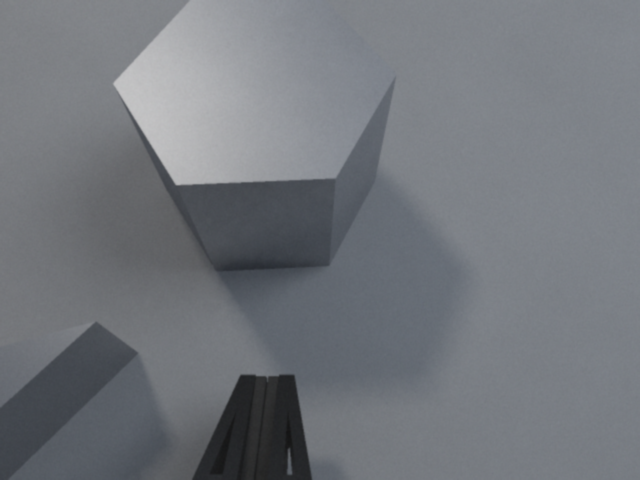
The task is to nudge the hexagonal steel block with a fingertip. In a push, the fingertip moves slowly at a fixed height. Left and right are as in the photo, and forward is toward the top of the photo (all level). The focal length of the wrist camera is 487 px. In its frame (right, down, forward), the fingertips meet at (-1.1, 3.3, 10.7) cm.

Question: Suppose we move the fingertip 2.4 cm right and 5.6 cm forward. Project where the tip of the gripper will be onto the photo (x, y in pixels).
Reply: (365, 176)

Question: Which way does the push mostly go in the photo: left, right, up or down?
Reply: up

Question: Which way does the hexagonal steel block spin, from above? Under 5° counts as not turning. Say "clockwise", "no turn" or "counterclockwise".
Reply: counterclockwise
